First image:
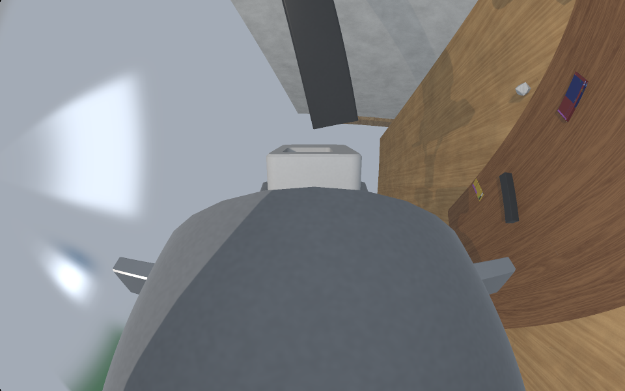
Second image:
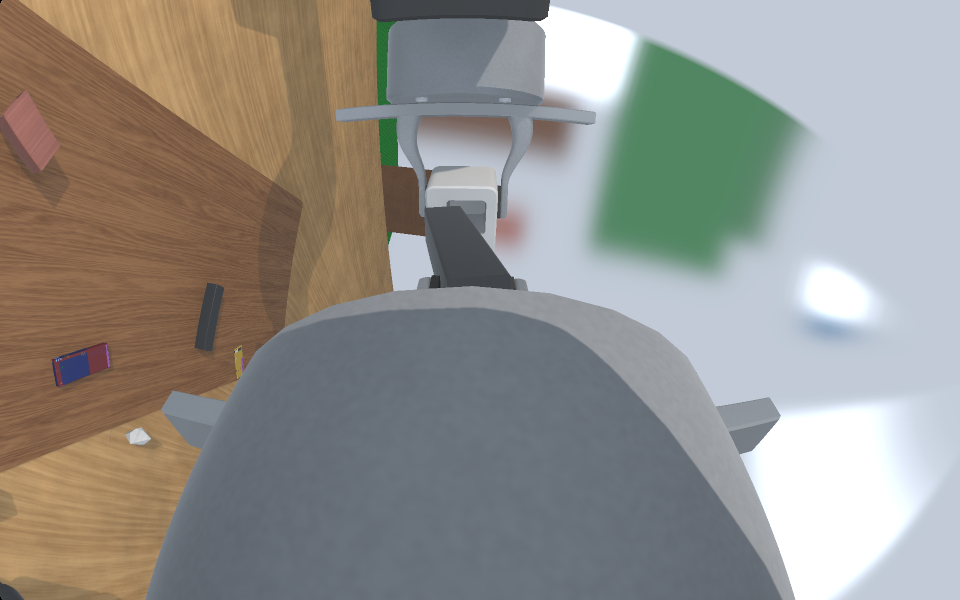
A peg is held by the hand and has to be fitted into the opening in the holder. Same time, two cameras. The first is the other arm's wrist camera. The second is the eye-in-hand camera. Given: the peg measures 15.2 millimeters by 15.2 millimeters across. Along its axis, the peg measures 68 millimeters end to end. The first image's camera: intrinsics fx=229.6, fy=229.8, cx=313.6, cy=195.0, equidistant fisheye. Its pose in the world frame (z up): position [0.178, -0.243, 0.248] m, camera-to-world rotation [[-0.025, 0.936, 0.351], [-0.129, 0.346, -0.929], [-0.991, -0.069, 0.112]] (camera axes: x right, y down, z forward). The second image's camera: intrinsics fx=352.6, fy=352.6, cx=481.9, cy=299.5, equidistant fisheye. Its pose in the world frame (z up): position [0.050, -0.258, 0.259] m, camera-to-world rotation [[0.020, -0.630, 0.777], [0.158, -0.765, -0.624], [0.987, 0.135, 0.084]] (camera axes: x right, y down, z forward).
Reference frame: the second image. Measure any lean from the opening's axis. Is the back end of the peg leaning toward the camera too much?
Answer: Yes
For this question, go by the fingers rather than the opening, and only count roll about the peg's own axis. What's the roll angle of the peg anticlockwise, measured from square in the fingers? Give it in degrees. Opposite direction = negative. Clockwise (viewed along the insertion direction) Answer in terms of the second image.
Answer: 1
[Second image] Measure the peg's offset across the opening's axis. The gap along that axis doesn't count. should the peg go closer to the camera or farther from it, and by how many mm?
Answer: farther from the camera, 1.8 mm
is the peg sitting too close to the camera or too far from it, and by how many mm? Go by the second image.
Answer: too close to the camera, 1.8 mm
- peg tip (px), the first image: (333, 120)
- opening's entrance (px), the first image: (308, 149)
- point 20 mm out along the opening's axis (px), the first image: (308, 95)
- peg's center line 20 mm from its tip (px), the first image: (322, 65)
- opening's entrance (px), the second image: (466, 217)
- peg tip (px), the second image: (443, 224)
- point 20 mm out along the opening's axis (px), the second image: (464, 242)
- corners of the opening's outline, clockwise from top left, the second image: (446, 200), (486, 200), (485, 234), (447, 234)
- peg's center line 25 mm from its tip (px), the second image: (452, 244)
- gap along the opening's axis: 10.9 mm
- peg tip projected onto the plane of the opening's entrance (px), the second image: (445, 211)
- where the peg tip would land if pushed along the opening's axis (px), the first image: (333, 150)
